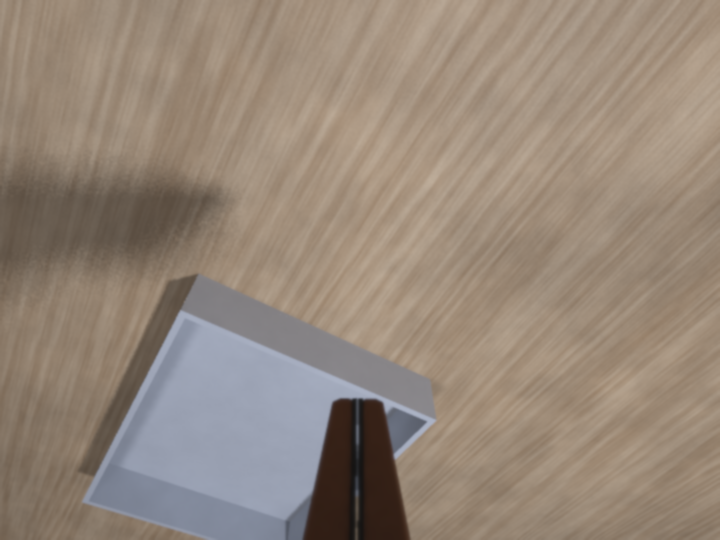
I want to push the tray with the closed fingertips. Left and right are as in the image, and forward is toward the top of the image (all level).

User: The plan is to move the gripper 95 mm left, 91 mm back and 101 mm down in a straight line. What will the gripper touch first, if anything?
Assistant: Nothing
